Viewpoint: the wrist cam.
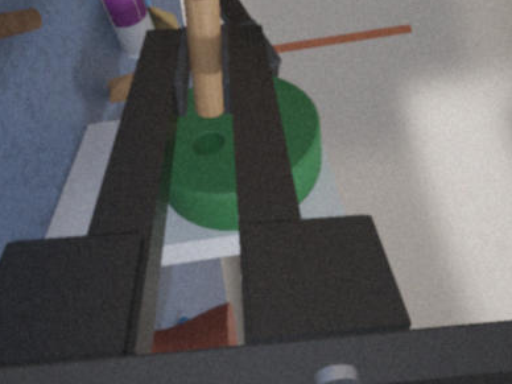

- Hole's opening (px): (208,142)
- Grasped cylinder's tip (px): (210,107)
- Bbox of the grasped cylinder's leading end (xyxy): [195, 97, 225, 117]
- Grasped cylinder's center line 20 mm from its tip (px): (205,57)
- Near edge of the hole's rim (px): (211,153)
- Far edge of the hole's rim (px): (205,132)
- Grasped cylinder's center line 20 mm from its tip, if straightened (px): (198,58)
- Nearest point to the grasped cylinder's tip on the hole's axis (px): (200,113)
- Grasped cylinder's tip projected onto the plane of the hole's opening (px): (217,136)
